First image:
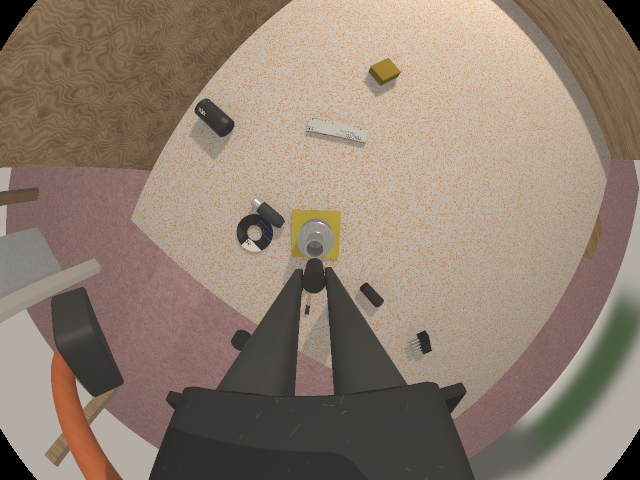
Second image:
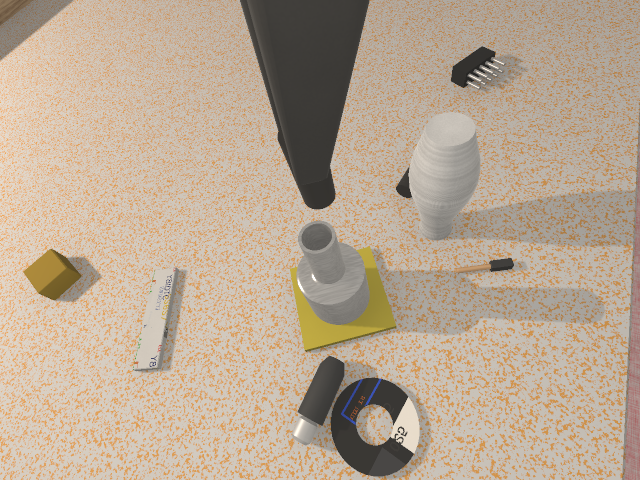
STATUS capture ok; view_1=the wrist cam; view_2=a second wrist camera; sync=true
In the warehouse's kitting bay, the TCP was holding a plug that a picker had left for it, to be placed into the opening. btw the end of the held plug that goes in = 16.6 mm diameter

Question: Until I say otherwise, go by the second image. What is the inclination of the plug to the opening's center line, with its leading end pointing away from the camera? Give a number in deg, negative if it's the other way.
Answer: 0
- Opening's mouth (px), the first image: [314, 248]
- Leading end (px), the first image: [314, 266]
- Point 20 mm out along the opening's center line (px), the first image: [314, 253]
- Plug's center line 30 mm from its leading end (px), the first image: [314, 278]
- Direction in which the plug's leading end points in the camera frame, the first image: [0.00, -0.20, 0.98]
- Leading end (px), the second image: [319, 196]
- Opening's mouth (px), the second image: [316, 236]
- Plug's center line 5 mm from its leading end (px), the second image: [317, 189]
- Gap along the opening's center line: 32.2 mm
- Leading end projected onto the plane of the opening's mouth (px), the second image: [330, 231]
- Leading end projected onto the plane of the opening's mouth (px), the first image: [315, 256]
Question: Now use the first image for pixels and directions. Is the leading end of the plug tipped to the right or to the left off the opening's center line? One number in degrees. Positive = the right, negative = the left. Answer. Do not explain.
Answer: 0
